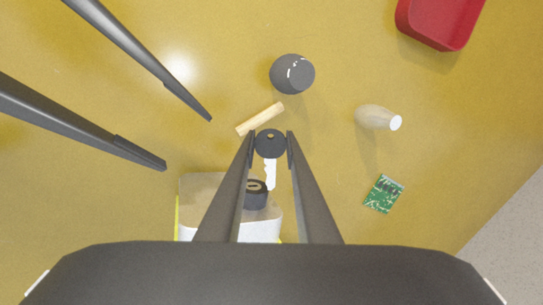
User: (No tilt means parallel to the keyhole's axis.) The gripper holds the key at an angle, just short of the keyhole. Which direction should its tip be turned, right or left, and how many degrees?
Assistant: Left, 7 degrees
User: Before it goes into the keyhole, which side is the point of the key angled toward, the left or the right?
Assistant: It's angled toward the right.
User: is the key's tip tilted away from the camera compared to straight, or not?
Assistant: yes
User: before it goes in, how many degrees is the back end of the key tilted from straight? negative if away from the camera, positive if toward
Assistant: +12°
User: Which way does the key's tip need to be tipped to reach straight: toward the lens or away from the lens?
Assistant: Toward the lens, by 12°.
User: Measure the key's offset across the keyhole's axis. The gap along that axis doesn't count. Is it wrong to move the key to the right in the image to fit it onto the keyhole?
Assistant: Yes
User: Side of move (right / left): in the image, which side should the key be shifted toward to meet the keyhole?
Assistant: Left
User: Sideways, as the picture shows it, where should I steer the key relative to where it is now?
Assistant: Further left
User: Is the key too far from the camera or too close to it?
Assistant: Too close to the camera, by 18.2 mm.
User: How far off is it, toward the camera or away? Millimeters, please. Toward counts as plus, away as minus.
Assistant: +18.2 mm
